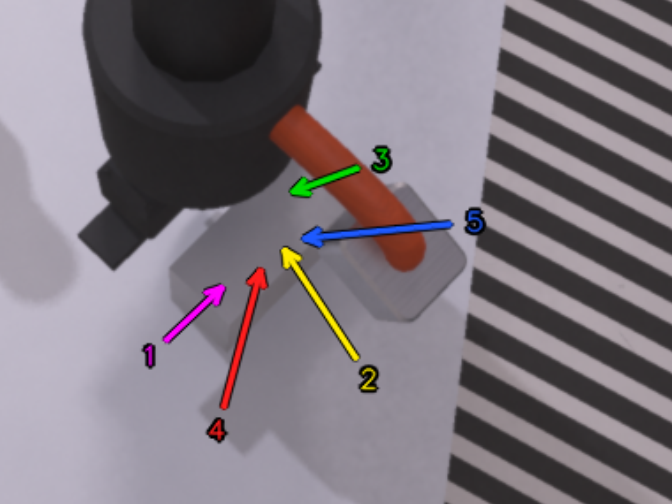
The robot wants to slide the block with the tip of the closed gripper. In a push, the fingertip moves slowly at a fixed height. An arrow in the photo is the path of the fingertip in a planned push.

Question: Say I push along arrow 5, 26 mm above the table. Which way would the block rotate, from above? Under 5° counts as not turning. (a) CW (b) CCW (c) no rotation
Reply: b
